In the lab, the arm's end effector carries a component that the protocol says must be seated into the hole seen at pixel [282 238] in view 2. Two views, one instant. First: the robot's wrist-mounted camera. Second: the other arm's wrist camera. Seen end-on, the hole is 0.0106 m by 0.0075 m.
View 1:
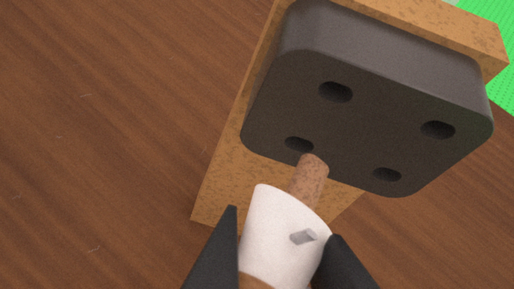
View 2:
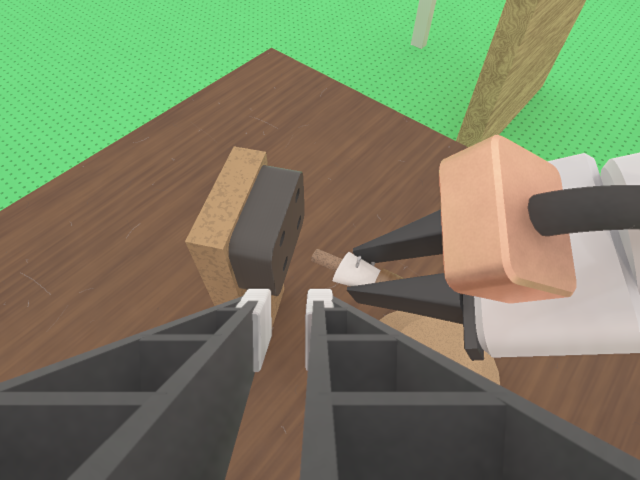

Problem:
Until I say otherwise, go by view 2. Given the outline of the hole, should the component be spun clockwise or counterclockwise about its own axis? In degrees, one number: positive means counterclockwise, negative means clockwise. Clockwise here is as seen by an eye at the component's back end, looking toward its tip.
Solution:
16

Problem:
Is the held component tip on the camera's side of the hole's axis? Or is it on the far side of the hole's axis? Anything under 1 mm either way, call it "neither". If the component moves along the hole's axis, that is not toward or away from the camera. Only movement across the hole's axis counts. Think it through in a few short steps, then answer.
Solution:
View 2: tip at (314, 254), hole at (282, 238)
View 1: tip at (315, 163), hole at (335, 92)
Let g be the gap along the axis, d the offset away from view 2's camera, and s the offset downward in view 2
s ≈ 5.7 mm
In view 2 it looks 20.7 mm out along the axis: 0.98 g + 0.21 d = 20.7
In view 1 it looks 20.6 mm out along the axis: 0.69 g + 0.71 d + 0.12 s = 20.6
Solving: g = 19.1 mm, d = 9.5 mm
Final answer: Far side

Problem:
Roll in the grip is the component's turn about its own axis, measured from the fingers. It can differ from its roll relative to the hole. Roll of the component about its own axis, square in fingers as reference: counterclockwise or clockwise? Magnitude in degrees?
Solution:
Clockwise, 14 degrees

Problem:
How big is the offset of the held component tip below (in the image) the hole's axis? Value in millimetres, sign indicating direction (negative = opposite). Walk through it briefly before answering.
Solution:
Tip at (314, 254), hole at (282, 238)
Gap along the axis ≈ 19.2 mm
Pushed straight in, it lands at (283, 248)
Its miss has a component of 9.5 px down in the image
Scale that way ≈ 1.67 px/mm
Offset = 9.5 / 1.67 = 5.7 mm
Final answer: 5.7

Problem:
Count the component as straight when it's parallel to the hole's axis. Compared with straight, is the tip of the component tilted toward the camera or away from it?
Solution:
The tip is tilted 7° away from the camera.

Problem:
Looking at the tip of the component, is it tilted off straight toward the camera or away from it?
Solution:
Away

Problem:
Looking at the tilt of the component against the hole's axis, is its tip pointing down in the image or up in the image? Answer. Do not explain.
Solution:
Up
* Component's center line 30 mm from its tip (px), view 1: (278, 253)
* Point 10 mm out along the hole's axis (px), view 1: (333, 117)
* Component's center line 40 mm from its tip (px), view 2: (375, 280)
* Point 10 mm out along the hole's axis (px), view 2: (298, 242)
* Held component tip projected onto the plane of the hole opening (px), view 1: (320, 115)
